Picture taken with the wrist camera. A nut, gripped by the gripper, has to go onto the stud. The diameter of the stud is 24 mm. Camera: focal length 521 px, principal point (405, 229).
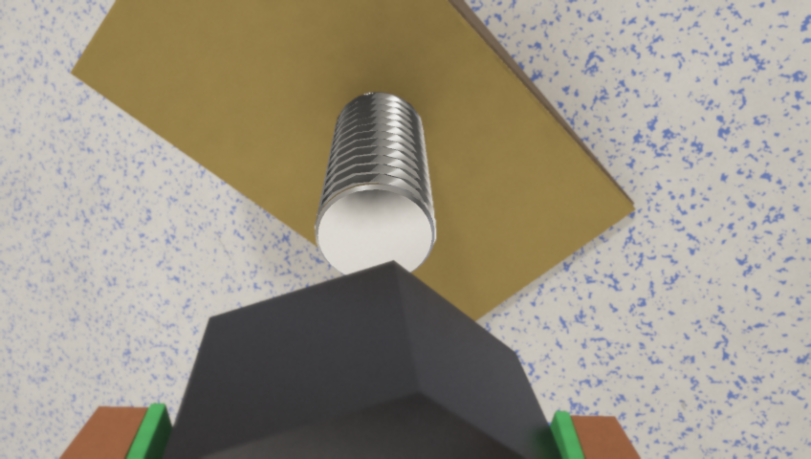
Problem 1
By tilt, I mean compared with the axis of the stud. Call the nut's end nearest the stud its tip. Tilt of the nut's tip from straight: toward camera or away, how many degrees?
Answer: Away, 6.8°

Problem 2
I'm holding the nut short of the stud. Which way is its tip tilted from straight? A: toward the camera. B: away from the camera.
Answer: B

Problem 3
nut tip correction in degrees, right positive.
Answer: 5.0

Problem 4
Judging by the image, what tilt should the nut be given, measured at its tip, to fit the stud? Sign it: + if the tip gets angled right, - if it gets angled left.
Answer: 5.0°

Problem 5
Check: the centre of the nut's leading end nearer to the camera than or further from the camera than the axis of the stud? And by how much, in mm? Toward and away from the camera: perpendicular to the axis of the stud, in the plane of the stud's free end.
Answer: 0.4 mm nearer
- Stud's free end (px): (375, 238)
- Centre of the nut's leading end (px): (354, 399)
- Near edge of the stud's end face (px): (377, 189)
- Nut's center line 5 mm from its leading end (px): (356, 430)
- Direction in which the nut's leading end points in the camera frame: [-0.12, -0.47, 0.87]
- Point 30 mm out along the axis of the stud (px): (371, 359)
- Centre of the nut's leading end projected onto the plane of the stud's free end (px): (364, 236)
